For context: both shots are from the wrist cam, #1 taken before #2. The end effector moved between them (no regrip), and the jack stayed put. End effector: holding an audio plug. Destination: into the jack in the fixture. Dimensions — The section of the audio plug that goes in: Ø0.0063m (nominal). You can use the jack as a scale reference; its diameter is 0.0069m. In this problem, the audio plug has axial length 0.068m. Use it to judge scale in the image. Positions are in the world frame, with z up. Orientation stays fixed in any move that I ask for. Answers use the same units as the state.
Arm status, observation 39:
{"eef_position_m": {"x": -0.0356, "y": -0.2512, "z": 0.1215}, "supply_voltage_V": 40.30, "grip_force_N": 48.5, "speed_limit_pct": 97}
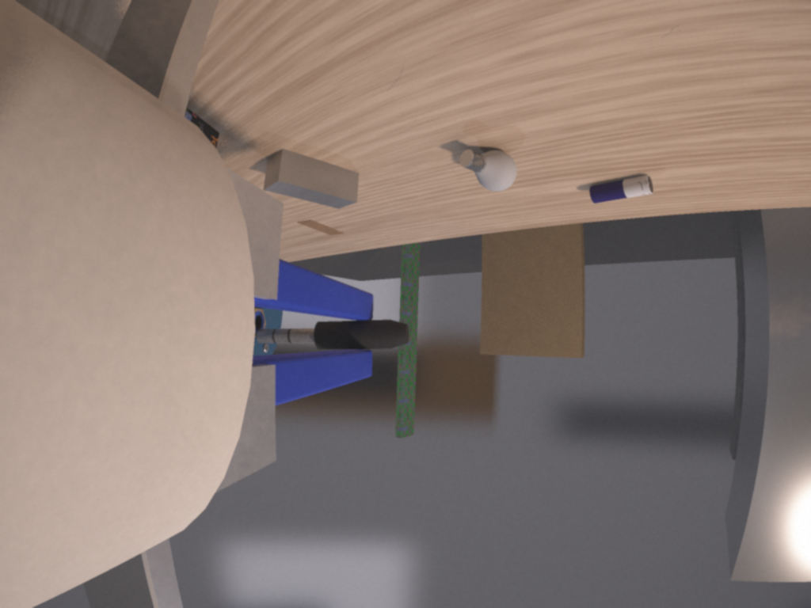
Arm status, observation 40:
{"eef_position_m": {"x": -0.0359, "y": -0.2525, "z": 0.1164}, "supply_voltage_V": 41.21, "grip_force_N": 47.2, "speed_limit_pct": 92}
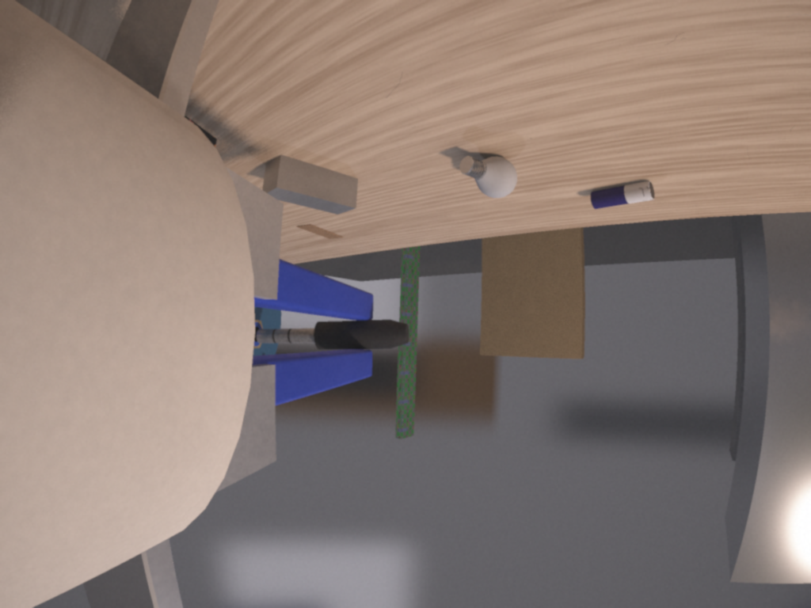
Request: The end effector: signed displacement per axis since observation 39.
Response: {"x": -0.0003, "y": -0.0013, "z": -0.0051}
